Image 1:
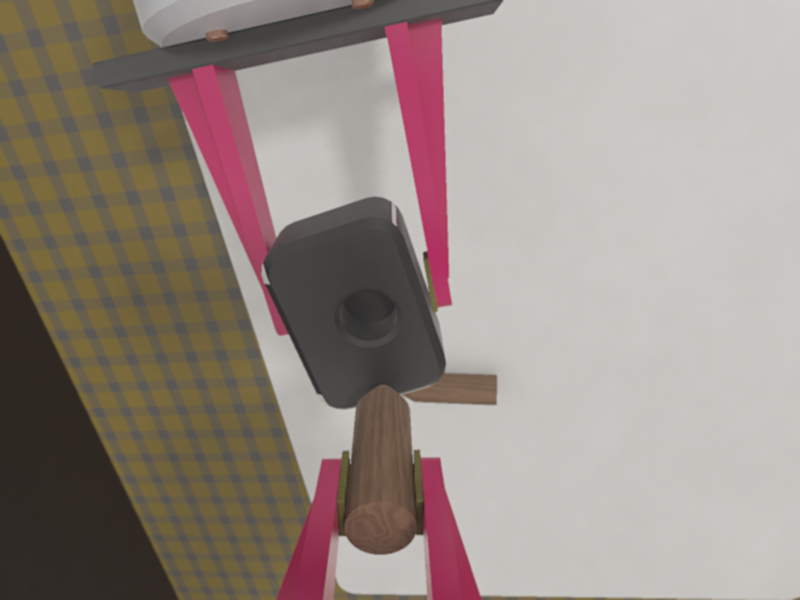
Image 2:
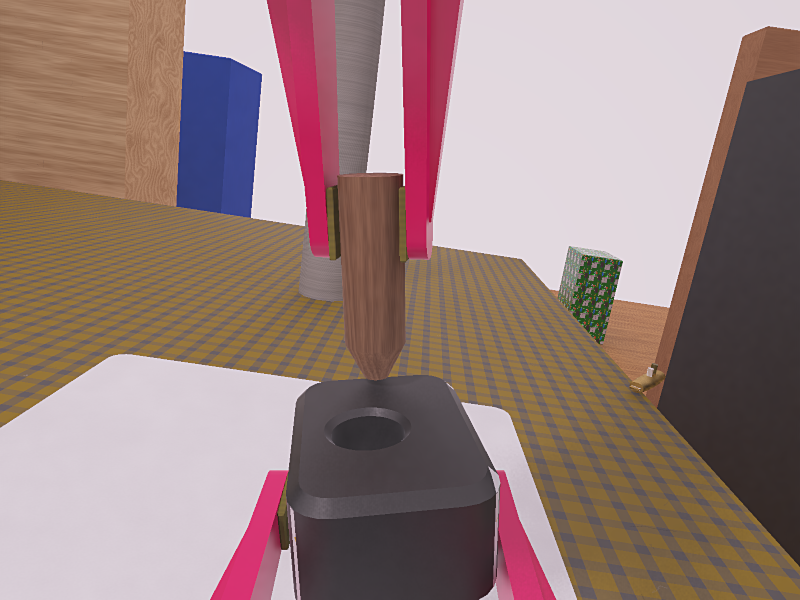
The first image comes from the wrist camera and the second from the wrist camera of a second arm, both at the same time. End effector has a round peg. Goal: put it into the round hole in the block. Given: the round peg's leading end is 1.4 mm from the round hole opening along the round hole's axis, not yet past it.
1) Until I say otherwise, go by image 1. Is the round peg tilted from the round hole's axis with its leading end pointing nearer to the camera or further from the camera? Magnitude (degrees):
0°
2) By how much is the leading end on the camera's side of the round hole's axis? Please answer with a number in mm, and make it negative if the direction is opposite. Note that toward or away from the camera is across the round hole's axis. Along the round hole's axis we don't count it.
-22
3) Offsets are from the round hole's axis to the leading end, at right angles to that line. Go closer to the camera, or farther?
Closer.
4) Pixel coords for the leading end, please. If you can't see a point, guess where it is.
(383, 394)
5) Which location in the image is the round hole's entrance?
(368, 317)
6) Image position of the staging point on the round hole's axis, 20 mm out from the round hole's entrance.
(365, 358)
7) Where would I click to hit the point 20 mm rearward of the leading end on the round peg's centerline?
(382, 442)
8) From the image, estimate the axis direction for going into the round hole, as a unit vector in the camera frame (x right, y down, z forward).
[-0.02, -0.42, 0.91]
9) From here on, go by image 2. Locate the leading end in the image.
(376, 375)
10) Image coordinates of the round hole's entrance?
(367, 427)
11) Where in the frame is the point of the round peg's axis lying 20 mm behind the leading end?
(373, 292)
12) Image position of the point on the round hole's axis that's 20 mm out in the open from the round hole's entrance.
(364, 331)
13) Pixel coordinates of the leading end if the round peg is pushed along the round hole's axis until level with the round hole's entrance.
(376, 380)
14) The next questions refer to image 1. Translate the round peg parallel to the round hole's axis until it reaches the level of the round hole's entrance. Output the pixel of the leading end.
(383, 391)
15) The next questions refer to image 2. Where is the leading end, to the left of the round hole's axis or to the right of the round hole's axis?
right
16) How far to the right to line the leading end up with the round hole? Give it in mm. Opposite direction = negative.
-2
